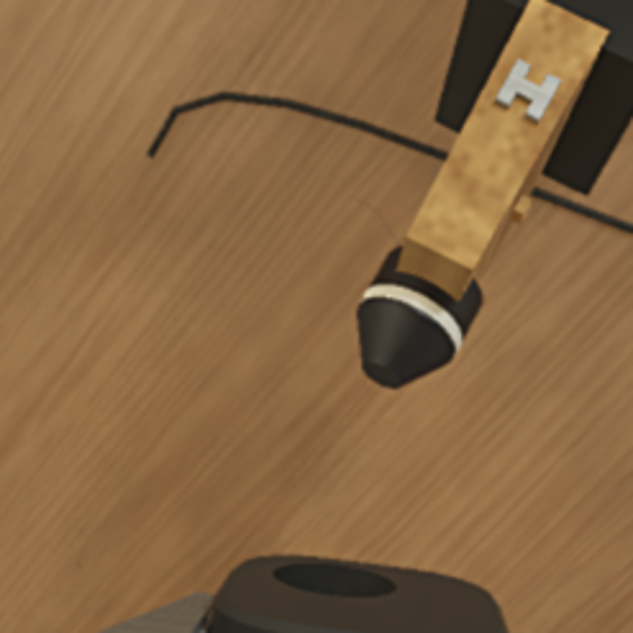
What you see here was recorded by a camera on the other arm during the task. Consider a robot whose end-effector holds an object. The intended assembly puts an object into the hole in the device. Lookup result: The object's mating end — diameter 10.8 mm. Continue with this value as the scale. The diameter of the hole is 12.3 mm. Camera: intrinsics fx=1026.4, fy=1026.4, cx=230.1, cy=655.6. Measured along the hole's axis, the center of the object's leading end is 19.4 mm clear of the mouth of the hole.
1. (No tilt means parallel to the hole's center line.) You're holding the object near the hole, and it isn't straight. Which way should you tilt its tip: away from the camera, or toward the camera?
away
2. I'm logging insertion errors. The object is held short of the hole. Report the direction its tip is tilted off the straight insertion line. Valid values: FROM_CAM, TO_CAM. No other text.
TO_CAM
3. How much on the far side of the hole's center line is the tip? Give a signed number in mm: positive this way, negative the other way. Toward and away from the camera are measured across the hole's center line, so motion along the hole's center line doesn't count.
+6.9
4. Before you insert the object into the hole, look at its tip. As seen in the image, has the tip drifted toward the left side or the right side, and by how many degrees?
The left side, 21 degrees
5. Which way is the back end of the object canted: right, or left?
It's canted right.
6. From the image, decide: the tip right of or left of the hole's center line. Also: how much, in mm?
2.0 mm right
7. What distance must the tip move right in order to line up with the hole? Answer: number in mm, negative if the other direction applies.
-2.0
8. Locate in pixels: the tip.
(381, 375)
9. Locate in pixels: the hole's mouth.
(334, 579)
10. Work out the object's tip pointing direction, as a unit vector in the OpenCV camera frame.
[-0.48, 0.87, -0.10]
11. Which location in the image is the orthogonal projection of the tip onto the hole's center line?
(360, 378)
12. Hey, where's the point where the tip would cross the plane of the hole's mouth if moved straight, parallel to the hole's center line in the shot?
(355, 565)
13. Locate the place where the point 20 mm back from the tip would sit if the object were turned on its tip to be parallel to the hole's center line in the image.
(411, 153)
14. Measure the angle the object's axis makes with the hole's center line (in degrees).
34
